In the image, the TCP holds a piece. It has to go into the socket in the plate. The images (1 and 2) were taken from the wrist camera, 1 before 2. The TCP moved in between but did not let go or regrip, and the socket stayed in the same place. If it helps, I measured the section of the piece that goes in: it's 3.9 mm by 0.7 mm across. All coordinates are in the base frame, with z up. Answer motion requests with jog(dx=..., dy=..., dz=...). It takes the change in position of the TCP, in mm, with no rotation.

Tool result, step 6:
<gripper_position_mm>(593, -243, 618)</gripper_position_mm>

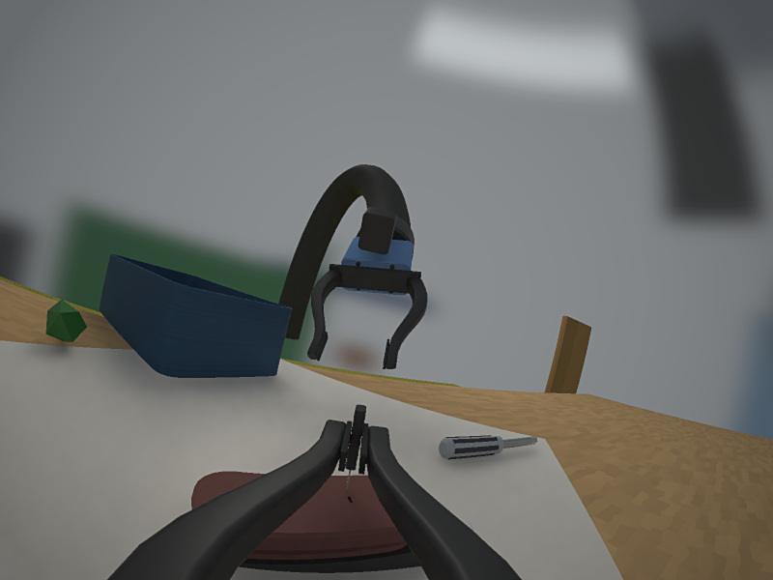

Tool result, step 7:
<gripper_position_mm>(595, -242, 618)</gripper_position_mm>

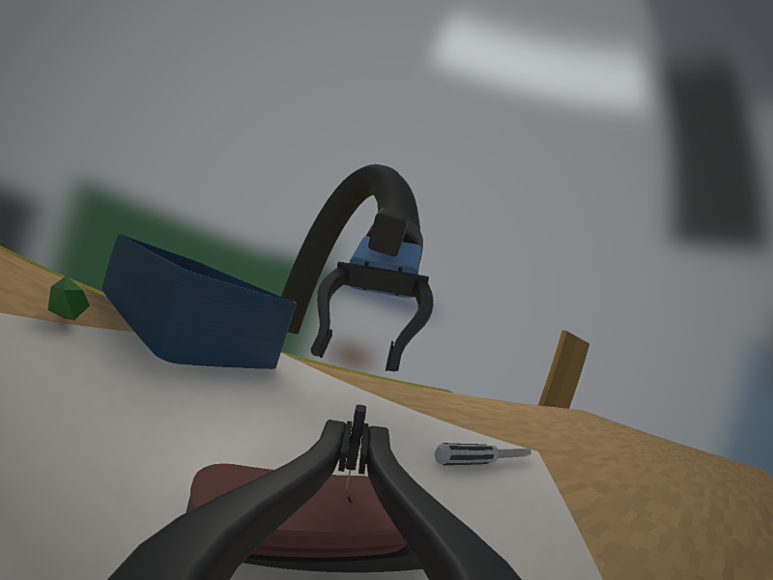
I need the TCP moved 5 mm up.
jog(dx=0, dy=0, dz=5)
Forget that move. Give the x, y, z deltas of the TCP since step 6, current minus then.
(2, 1, 0)
